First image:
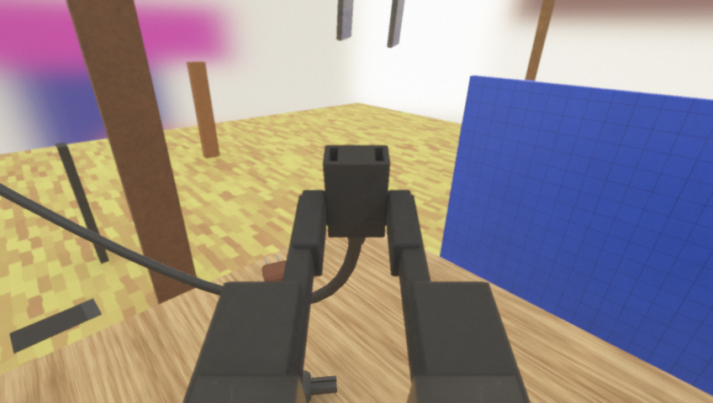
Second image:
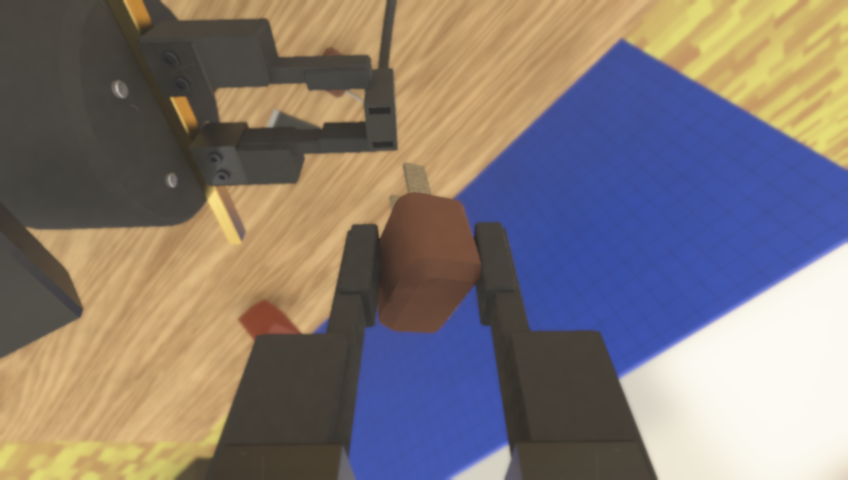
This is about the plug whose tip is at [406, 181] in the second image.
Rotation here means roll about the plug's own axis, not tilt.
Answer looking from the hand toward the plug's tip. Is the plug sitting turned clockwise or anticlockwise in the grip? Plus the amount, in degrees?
Clockwise, 22°
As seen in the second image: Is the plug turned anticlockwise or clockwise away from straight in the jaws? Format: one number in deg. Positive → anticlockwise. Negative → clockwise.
-22
